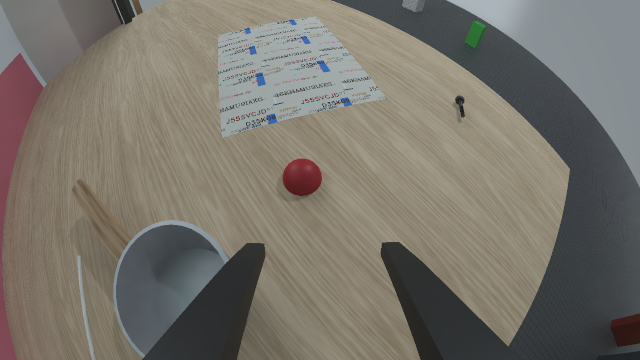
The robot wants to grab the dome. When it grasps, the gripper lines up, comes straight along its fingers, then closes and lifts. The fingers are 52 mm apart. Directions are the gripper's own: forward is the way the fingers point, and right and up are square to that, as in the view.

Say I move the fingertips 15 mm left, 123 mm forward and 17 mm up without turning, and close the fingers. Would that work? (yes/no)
no

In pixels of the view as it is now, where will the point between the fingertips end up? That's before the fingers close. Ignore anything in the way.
(302, 158)

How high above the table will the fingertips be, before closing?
18 mm

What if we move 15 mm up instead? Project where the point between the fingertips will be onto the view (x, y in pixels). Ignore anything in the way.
(324, 219)

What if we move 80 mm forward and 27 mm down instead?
(319, 223)
